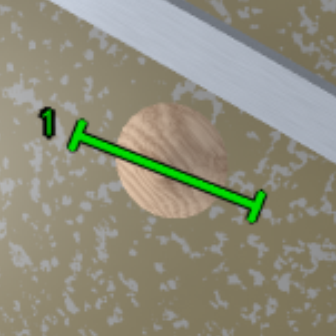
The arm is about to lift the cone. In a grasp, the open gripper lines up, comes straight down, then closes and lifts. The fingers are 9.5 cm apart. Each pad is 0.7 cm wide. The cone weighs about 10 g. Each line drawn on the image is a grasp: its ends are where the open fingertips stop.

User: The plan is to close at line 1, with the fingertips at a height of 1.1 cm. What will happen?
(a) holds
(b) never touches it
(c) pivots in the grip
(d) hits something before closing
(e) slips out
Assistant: e
